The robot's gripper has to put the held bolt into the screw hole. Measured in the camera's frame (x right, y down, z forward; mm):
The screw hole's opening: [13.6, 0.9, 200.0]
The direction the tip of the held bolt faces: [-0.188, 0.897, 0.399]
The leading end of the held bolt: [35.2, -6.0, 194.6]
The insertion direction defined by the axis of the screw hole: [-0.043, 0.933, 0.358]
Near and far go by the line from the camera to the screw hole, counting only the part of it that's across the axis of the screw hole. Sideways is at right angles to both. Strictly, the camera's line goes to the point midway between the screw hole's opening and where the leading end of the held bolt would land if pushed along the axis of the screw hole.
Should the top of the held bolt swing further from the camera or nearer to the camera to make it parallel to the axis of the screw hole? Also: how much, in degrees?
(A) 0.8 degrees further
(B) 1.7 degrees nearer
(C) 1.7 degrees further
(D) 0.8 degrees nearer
C
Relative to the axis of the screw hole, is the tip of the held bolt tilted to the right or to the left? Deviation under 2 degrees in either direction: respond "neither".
left
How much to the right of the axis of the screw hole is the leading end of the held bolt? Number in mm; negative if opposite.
21.4
